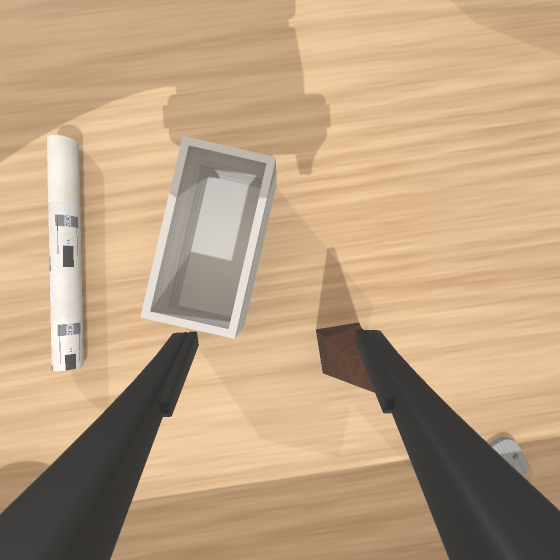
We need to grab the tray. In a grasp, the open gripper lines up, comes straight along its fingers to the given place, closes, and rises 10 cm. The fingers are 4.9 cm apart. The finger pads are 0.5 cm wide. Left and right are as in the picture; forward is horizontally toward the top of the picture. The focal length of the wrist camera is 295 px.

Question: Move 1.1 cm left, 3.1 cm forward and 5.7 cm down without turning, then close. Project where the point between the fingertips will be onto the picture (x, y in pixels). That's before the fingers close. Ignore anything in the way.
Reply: [254, 254]

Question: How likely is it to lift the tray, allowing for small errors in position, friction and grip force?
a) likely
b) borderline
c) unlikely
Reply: b
